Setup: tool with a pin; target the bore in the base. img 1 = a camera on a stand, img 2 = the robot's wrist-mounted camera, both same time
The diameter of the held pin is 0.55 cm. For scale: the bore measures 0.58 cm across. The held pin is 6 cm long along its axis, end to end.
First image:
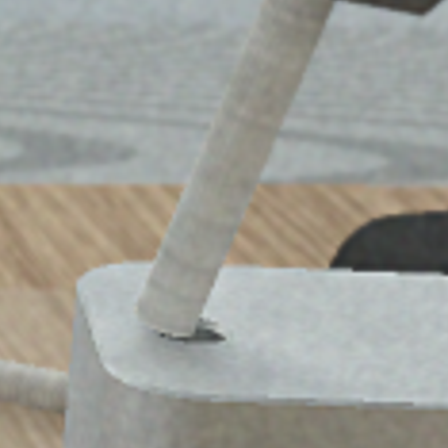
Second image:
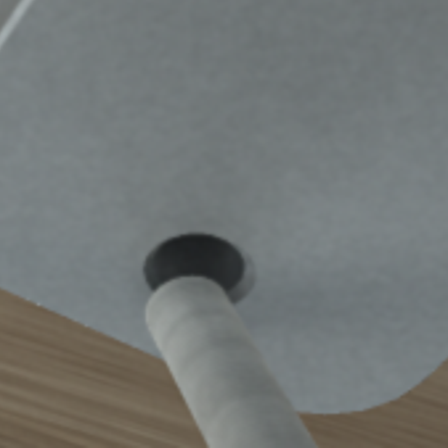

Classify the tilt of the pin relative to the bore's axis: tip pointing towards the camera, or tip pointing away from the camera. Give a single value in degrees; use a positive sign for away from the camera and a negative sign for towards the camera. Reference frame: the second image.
7

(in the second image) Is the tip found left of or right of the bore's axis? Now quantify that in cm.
left, 0.1 cm

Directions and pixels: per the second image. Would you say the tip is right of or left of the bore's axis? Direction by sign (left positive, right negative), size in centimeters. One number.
0.1

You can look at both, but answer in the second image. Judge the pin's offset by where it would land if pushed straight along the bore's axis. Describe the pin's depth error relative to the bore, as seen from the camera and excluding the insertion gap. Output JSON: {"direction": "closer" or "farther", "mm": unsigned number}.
{"direction": "farther", "mm": 2}

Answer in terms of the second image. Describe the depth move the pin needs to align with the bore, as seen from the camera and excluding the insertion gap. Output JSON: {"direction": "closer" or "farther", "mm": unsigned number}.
{"direction": "closer", "mm": 2}

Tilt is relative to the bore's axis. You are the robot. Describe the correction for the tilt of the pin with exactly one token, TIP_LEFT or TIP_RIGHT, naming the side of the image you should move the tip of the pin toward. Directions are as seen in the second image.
TIP_RIGHT

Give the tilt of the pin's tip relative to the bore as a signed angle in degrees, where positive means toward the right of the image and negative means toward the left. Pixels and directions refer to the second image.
-15°
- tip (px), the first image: [163, 320]
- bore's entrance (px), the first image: [192, 330]
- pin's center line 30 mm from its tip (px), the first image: [298, 3]
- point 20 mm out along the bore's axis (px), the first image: [216, 102]
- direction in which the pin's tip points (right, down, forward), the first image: [-0.31, 0.83, 0.47]
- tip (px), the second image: [186, 311]
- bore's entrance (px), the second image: [199, 272]
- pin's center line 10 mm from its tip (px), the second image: [246, 419]
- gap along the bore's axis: 0.1 cm
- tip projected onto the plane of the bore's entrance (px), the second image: [185, 299]
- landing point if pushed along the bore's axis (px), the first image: [162, 330]
